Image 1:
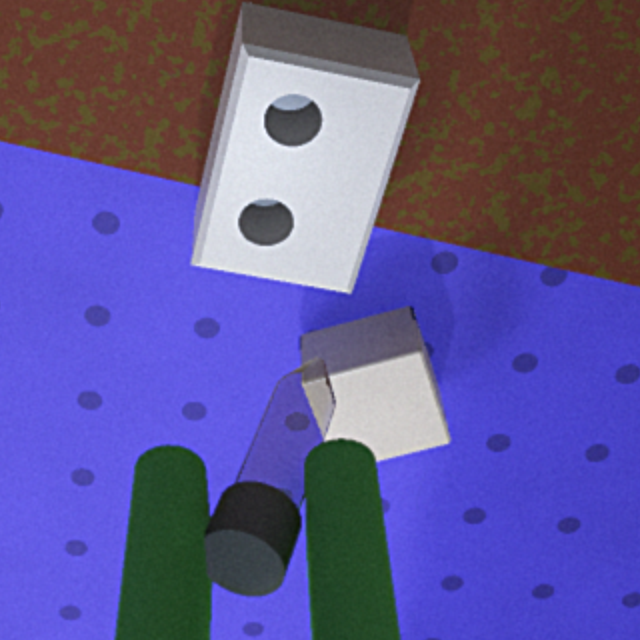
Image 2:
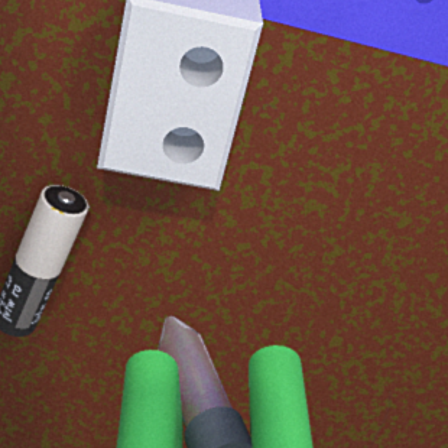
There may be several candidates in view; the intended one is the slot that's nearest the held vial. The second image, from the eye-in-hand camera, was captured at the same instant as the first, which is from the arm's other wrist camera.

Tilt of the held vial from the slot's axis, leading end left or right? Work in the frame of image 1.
Right

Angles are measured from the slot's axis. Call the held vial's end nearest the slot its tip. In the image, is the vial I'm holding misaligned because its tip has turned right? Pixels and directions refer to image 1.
Yes

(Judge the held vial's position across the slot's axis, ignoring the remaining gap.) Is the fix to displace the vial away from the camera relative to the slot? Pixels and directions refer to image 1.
No
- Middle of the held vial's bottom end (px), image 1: (318, 363)
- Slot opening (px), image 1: (293, 120)
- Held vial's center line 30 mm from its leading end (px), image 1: (254, 527)
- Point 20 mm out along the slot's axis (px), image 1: (297, 173)
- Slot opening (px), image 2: (183, 145)
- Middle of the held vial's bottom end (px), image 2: (169, 320)
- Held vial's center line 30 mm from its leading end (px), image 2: (217, 439)
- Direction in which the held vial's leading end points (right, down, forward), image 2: [-0.30, -0.48, 0.82]
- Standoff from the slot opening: 69.9 mm
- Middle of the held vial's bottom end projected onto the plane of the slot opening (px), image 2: (180, 142)
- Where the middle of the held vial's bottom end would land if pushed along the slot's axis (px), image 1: (297, 125)

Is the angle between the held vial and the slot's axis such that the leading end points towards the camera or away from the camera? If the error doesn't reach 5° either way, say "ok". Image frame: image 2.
ok

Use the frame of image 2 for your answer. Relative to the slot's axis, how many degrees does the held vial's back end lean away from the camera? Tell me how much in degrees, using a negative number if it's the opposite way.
-1
